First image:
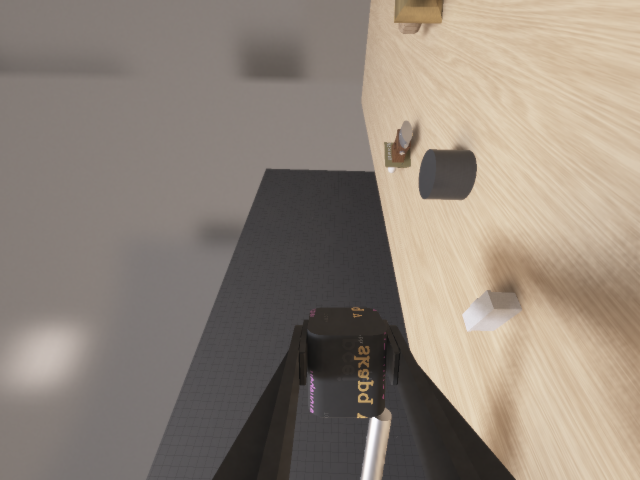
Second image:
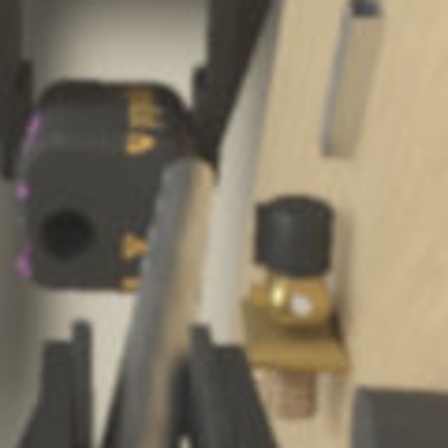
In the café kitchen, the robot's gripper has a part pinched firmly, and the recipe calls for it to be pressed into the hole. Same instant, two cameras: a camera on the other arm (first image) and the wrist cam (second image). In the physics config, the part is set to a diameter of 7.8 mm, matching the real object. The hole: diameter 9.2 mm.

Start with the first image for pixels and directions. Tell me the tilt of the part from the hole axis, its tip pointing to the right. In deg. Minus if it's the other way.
7

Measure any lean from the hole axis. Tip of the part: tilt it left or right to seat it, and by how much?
Left by 7°

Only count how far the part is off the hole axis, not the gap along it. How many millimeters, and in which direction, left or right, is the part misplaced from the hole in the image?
20.1 mm, right

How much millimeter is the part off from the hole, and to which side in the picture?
20.1 mm to the right

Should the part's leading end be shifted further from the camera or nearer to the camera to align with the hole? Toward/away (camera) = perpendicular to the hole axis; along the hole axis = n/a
further
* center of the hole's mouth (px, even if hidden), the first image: [329, 391]
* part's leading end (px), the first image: [381, 413]
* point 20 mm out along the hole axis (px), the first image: [329, 435]
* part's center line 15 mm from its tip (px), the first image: [375, 449]
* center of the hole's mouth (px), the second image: [67, 235]
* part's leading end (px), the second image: [189, 181]
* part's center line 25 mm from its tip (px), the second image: [176, 255]
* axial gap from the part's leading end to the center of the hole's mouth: 1.3 mm
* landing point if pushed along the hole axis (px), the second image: [189, 178]
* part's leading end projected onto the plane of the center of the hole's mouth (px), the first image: [381, 409]
